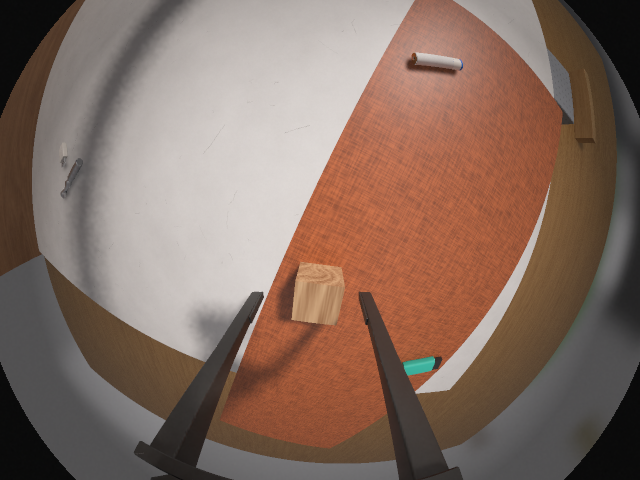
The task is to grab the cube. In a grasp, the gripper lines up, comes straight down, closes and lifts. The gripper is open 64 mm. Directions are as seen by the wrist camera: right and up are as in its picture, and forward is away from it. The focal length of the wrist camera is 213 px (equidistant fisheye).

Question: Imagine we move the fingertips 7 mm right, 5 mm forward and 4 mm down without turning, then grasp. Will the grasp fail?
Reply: No
